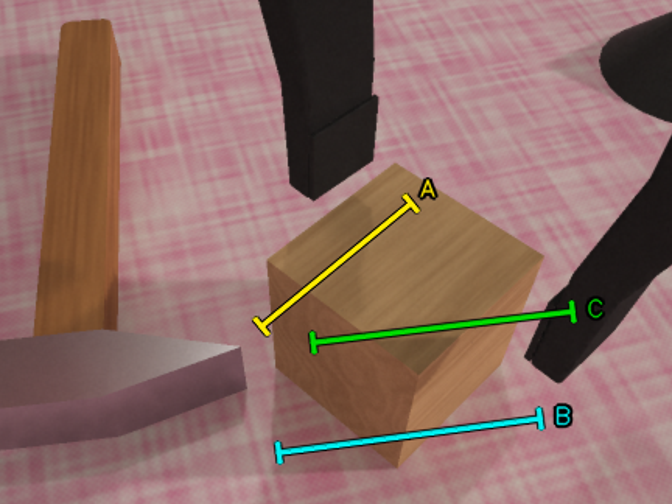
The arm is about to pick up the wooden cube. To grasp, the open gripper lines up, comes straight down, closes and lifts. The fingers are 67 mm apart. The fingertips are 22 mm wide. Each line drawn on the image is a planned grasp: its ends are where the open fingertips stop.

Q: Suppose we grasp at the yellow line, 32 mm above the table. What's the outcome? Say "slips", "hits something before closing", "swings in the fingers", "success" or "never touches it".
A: success
